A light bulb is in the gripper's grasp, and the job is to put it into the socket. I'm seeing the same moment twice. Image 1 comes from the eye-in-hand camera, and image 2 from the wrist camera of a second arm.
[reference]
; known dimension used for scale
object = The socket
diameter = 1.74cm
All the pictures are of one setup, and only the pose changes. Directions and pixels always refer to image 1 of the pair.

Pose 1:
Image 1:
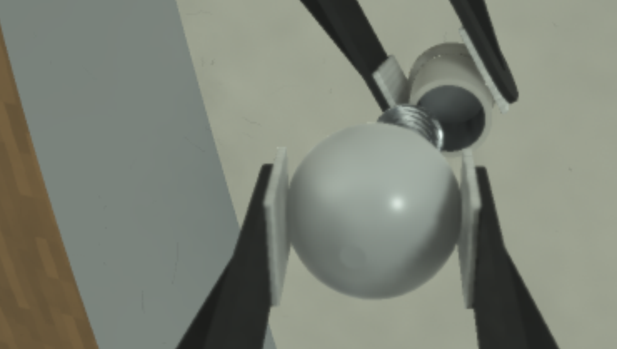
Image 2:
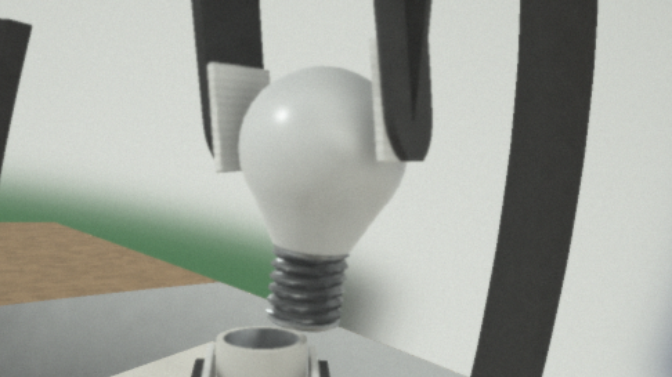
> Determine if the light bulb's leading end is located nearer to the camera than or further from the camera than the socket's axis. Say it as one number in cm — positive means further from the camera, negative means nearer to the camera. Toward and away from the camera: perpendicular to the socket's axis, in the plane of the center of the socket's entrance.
0.34
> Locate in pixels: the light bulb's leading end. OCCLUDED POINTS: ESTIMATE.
[409, 135]
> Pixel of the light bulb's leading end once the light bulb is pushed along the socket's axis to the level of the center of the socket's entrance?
[411, 126]

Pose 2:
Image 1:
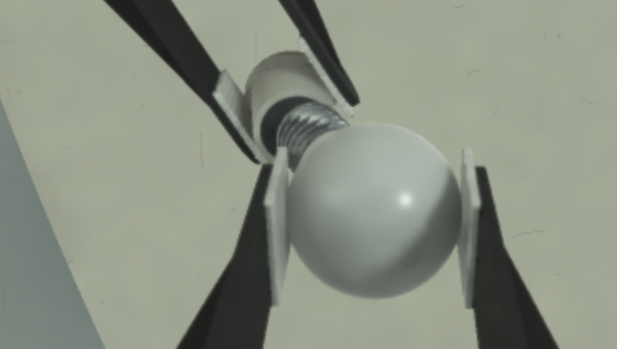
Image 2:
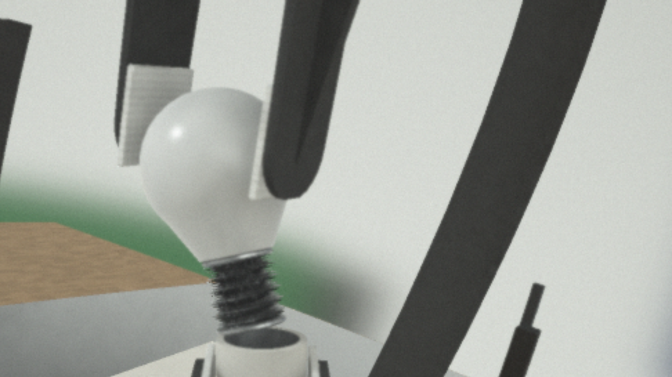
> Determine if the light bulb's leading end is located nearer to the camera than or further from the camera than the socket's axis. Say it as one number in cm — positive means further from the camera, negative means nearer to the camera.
0.05
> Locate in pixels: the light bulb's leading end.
[308, 133]
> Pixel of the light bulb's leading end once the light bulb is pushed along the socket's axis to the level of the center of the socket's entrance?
[307, 130]

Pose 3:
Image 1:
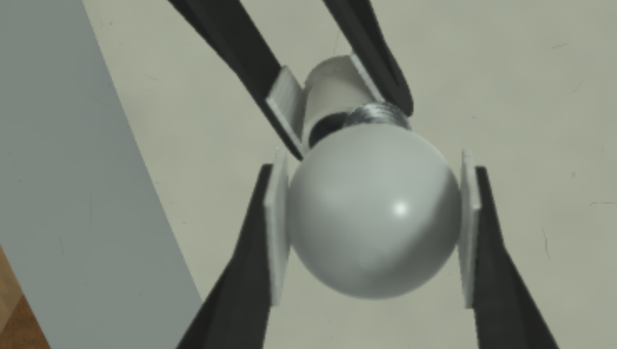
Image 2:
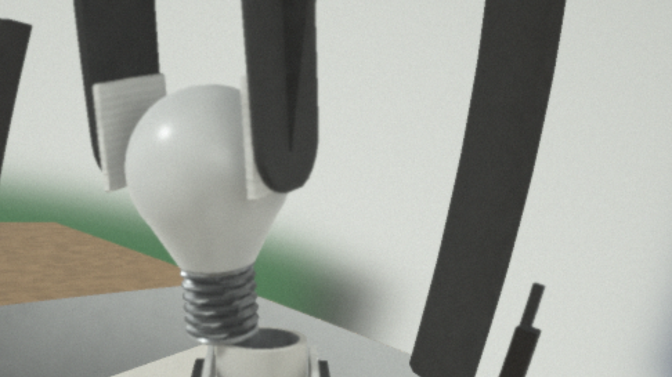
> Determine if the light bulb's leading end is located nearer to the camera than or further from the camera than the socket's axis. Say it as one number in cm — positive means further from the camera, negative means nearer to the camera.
-0.43
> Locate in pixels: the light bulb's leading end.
[377, 132]
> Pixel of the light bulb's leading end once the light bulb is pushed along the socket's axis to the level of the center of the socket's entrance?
[377, 129]
